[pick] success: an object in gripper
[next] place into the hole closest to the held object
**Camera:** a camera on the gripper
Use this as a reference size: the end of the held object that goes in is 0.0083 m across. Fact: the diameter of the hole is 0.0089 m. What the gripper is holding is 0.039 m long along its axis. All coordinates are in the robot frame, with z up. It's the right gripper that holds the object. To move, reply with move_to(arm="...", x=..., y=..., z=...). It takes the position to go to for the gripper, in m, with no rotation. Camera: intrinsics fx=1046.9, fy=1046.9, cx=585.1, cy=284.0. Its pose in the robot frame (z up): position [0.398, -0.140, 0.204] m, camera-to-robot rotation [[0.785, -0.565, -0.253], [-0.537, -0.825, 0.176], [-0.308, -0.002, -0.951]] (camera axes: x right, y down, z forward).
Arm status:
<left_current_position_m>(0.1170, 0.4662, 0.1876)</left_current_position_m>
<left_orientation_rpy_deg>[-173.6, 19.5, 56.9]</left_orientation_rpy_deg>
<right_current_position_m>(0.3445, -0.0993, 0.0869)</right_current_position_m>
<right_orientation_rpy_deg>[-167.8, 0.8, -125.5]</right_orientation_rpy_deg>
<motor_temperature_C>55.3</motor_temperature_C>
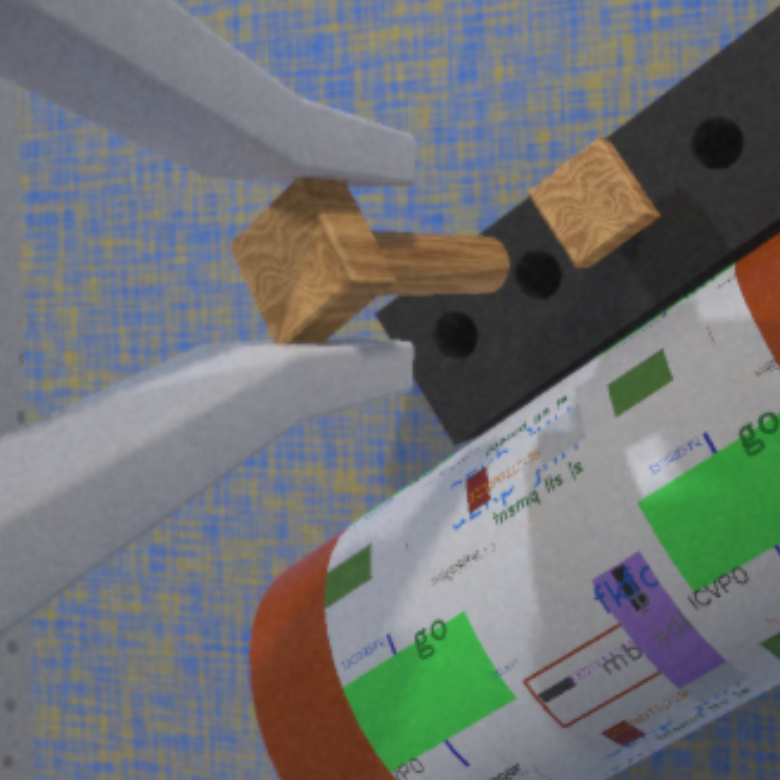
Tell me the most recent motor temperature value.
55.3 C
